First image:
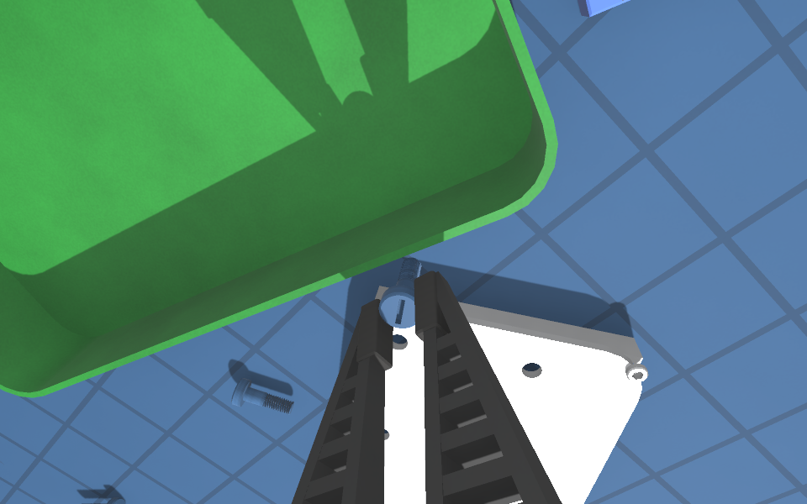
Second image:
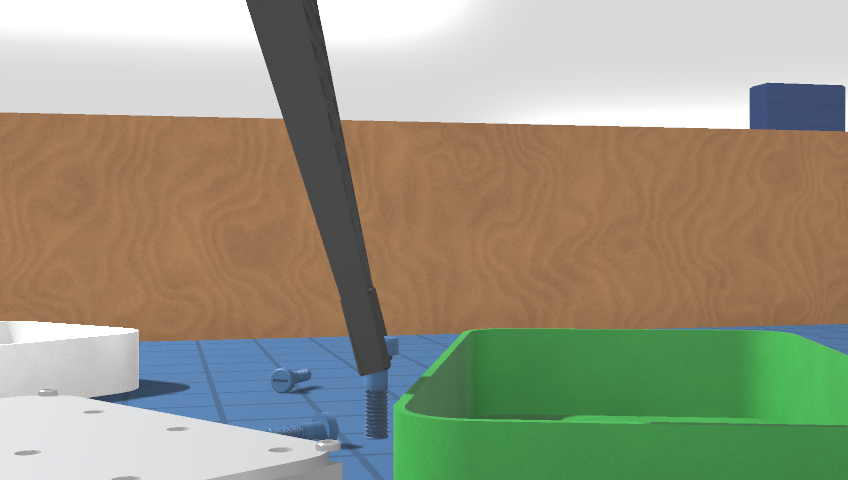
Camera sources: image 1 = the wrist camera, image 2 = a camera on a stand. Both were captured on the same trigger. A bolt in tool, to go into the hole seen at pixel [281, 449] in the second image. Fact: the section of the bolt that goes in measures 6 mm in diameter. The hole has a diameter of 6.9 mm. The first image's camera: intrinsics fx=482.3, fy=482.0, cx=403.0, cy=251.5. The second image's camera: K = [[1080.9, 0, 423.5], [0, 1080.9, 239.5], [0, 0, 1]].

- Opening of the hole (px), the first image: [398, 342]
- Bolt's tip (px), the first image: [411, 265]
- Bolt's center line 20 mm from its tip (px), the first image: [402, 301]
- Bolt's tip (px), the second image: [376, 437]
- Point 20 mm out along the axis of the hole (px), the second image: [281, 375]
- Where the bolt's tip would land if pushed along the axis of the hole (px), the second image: [376, 469]
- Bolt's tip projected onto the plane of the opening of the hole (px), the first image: [414, 253]
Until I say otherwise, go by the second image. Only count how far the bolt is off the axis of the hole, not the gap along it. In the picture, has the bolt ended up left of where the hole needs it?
No
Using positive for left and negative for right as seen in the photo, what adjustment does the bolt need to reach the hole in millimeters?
+24.4 mm
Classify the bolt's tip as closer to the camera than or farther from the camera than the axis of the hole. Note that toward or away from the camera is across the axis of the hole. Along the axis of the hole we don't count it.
Closer
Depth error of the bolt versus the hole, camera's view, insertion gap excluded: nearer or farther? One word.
nearer
